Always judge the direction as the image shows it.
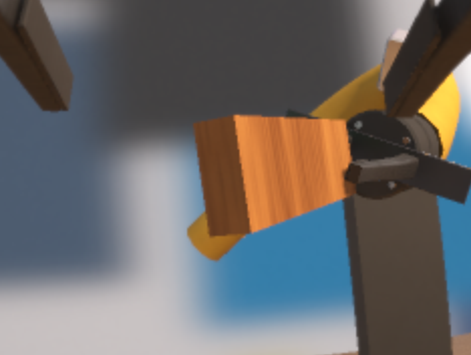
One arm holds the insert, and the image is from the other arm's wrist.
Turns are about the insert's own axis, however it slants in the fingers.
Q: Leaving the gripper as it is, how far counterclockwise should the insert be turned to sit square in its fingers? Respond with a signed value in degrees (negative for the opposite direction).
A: -27

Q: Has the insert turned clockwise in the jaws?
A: no
